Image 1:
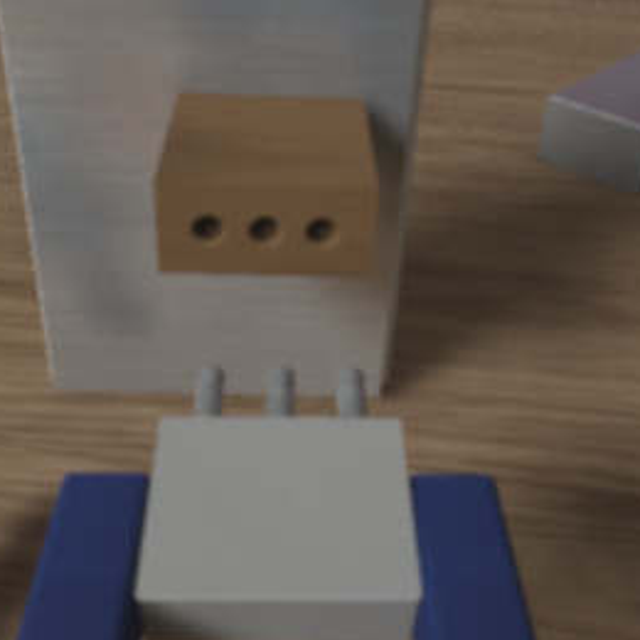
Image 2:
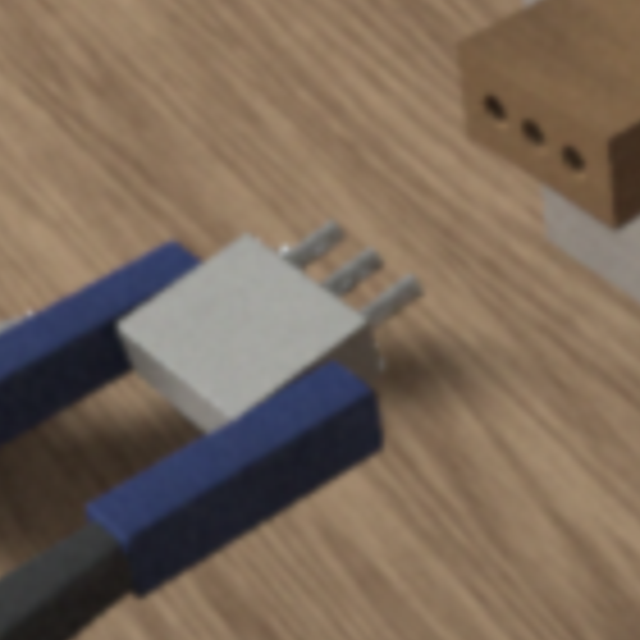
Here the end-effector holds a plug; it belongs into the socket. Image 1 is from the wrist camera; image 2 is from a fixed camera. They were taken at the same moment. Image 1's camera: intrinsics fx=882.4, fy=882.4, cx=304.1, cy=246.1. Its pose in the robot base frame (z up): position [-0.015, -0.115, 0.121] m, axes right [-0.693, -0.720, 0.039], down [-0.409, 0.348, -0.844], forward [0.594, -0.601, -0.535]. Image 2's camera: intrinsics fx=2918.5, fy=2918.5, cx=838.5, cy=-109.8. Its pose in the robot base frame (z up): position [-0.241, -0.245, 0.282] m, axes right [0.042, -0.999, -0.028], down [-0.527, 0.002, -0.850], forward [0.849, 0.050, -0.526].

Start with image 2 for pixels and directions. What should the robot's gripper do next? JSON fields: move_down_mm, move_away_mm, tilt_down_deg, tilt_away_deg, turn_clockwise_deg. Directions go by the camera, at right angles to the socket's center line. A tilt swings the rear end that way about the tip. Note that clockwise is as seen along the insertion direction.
{"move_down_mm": -3.5, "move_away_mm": 0.1, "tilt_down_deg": -6, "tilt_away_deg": -5, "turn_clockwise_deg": 1}
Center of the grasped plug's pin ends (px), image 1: (281, 375)
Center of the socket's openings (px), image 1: (265, 231)
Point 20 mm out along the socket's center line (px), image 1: (261, 317)
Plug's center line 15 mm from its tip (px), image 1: (280, 486)
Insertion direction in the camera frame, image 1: [-0.01, -0.54, 0.84]
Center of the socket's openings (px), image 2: (534, 136)
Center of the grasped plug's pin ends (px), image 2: (376, 257)
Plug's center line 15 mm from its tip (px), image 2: (280, 327)
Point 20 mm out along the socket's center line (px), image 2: (411, 205)
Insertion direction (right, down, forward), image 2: [0.71, -0.39, 0.59]
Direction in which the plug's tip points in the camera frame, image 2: [0.70, -0.50, 0.51]
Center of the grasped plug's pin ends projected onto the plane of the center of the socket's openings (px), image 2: (547, 159)
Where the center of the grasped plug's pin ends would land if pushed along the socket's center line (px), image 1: (282, 247)
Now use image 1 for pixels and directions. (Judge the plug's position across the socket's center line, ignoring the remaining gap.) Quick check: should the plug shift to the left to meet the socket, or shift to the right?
It should shift to the left.
